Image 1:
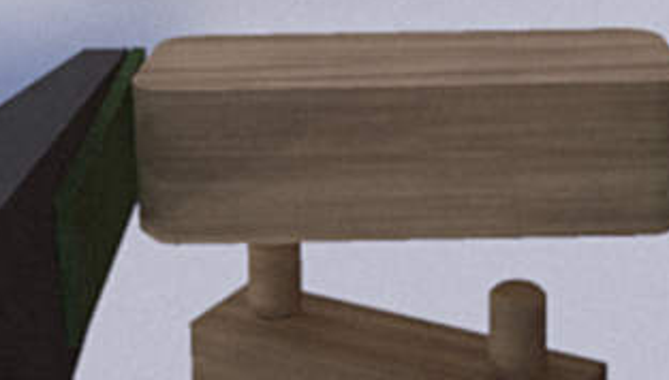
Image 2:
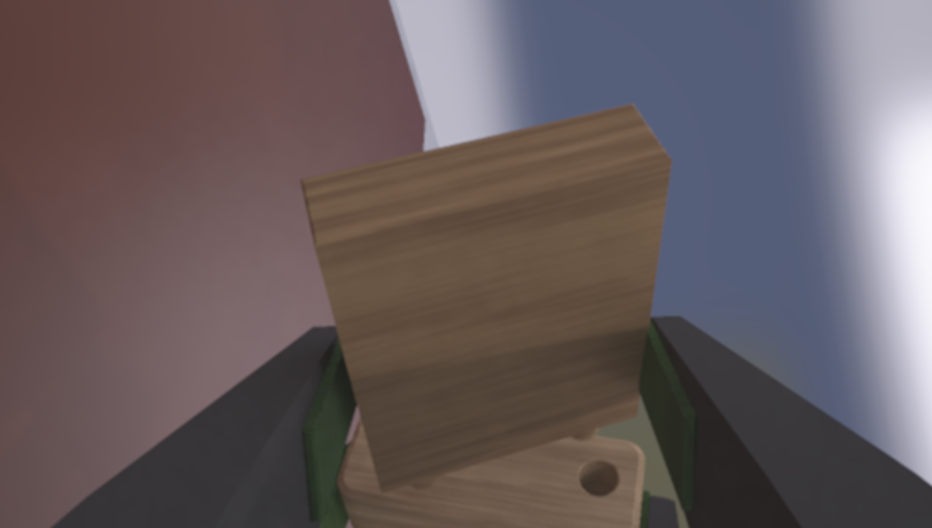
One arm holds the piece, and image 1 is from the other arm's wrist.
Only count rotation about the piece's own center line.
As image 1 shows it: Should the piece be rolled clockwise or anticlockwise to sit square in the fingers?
Anticlockwise

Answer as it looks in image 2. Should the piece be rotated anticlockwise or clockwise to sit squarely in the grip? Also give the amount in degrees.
16° clockwise

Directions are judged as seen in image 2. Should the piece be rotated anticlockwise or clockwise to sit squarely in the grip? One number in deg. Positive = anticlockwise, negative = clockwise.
-16
